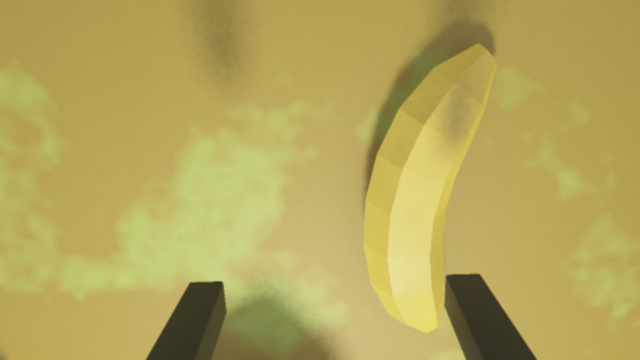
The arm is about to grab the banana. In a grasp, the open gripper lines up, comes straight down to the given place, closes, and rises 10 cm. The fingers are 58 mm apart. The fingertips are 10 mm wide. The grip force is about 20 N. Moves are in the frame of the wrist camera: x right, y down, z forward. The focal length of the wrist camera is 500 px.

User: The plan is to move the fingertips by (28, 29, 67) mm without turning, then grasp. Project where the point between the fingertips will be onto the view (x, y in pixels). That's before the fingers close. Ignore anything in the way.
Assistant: (400, 329)

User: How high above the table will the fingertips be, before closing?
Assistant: 6 mm

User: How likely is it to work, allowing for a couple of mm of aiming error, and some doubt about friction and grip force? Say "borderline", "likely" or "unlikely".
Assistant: unlikely
